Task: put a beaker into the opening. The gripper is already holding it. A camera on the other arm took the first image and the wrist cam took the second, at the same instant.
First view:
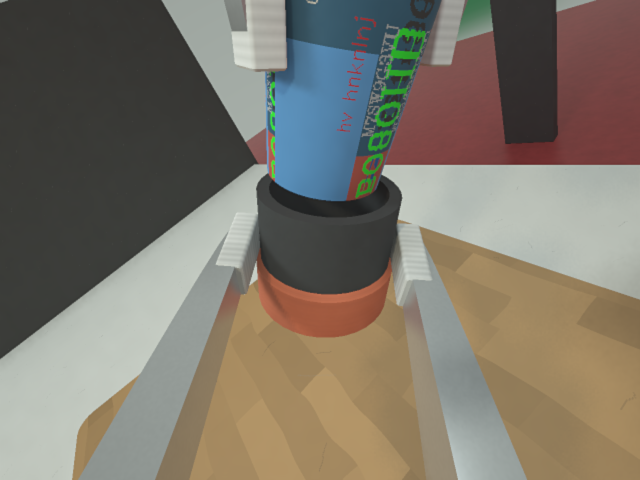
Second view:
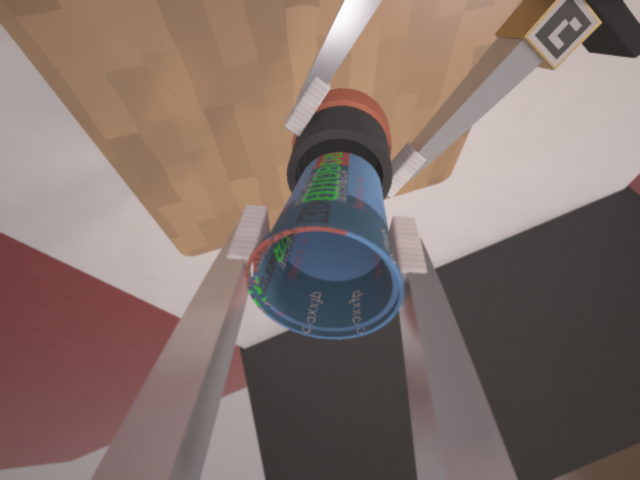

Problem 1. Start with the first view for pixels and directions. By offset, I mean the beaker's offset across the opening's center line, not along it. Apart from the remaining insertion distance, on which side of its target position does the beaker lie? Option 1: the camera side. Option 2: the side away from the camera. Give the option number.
2

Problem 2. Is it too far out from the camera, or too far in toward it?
Too far out from the camera, 2 mm.

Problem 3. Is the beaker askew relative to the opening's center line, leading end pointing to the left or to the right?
Left

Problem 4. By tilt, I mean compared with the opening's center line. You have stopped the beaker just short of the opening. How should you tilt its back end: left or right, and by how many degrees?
Left, 5.4°

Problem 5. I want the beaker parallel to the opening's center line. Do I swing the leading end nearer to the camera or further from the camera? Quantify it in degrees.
2.7° nearer

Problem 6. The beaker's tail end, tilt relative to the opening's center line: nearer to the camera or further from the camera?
Nearer
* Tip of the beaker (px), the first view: (323, 172)
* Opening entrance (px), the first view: (329, 187)
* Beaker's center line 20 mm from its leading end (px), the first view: (335, 97)
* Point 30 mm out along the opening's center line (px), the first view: (337, 69)
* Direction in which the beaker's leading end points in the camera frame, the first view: [-0.14, 0.80, 0.59]
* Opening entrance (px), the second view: (338, 179)
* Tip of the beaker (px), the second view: (339, 190)
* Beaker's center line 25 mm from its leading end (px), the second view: (333, 228)
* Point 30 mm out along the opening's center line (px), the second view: (334, 231)
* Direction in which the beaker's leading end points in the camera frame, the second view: [0.14, -0.60, 0.79]
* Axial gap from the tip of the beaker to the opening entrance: 4 mm
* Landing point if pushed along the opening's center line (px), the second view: (340, 185)
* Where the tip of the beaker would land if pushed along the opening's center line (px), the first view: (322, 184)

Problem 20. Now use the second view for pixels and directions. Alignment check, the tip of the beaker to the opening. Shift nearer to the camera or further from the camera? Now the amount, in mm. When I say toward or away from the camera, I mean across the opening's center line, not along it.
3 mm nearer

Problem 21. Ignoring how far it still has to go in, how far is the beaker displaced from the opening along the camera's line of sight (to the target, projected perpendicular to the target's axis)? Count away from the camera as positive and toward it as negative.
+3 mm
